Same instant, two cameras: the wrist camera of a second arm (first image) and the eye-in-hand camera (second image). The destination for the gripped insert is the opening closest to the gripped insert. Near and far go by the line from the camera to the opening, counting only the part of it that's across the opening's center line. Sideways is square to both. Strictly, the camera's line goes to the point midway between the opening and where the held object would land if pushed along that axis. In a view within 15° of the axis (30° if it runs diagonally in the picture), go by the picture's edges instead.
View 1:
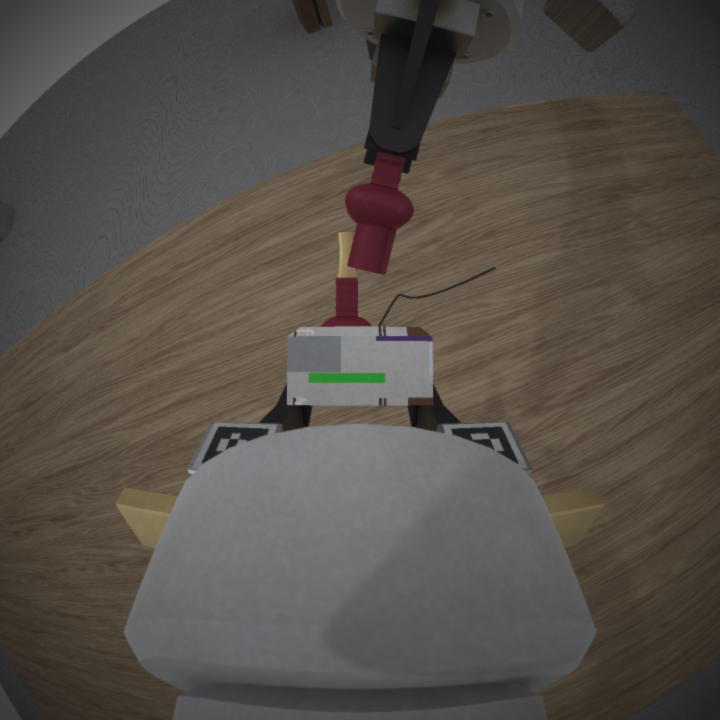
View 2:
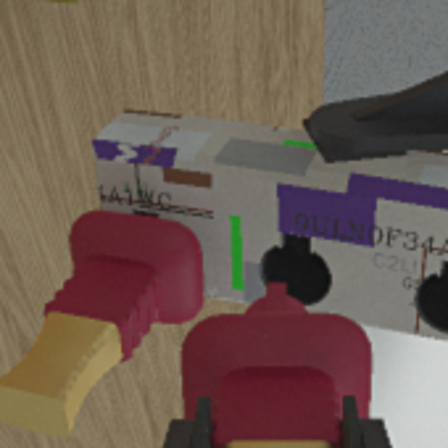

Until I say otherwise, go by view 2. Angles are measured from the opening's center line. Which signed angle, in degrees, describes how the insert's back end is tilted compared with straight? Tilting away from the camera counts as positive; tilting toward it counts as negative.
-19°
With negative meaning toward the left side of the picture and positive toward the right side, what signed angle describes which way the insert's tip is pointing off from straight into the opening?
-11°
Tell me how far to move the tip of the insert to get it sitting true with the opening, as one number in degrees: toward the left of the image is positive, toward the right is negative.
-11°
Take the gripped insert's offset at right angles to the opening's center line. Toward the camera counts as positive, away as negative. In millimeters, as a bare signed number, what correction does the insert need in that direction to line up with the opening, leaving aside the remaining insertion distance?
-7.8
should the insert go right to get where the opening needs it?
no
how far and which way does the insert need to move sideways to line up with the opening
1.2 mm left
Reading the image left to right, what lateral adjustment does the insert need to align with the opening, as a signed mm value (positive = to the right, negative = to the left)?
-1.2 mm
